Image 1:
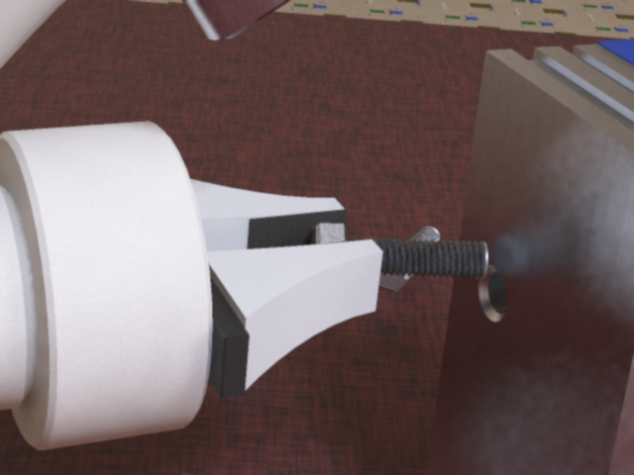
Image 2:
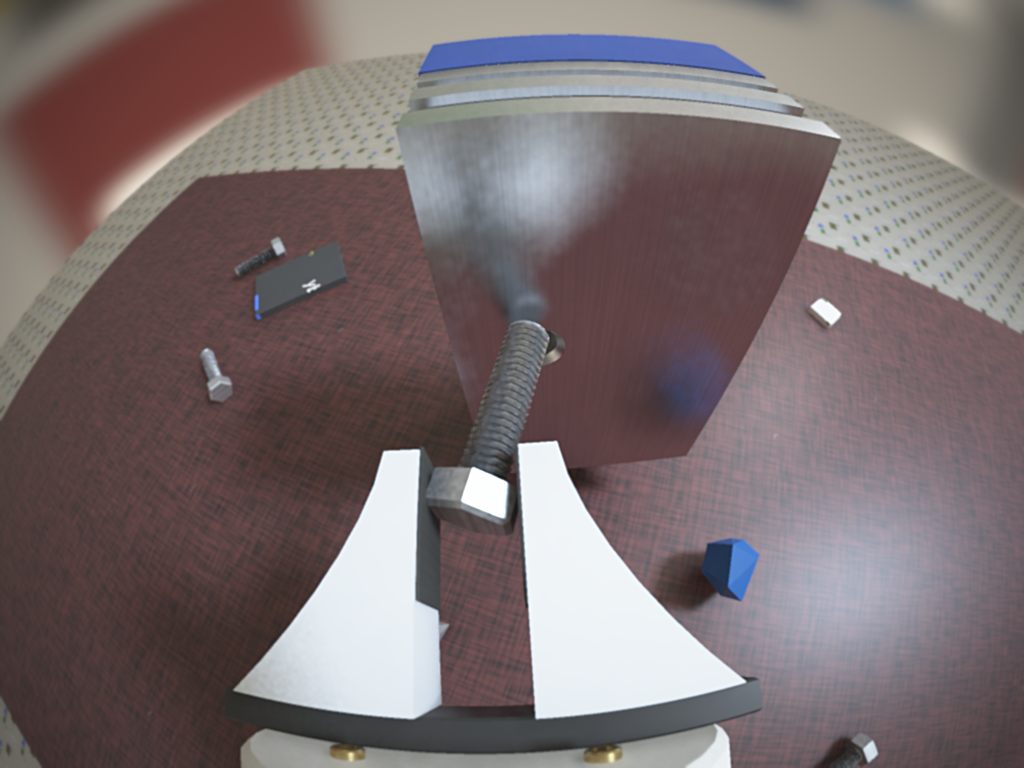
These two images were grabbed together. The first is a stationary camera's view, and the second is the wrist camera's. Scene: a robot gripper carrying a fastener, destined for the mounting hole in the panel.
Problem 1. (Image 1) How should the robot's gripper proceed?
Swing the fastener's rear end 9° down in the image and 16° towards the camera, pivoting on its tip. Shift the fastener 8.8 mm down in the image and 3.4 mm away from the camera. Then push it straight in.

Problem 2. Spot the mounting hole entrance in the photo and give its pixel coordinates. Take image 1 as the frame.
(492, 293)

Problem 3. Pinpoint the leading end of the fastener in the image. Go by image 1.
(484, 260)

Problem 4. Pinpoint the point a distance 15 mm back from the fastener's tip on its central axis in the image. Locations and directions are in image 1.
(427, 258)

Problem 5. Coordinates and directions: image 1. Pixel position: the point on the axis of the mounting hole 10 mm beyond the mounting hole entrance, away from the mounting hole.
(458, 297)

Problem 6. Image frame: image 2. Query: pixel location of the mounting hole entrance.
(535, 349)

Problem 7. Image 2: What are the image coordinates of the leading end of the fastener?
(528, 334)

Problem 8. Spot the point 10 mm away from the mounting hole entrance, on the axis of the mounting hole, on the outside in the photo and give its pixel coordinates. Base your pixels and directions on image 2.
(538, 382)

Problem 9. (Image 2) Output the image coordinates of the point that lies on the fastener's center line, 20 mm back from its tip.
(504, 408)

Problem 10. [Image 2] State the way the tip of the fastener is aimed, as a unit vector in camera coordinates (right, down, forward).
[0.26, -0.82, 0.52]

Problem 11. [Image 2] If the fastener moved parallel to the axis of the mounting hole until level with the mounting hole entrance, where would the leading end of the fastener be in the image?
(527, 324)

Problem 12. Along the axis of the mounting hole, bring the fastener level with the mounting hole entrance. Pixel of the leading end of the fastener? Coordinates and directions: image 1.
(494, 259)
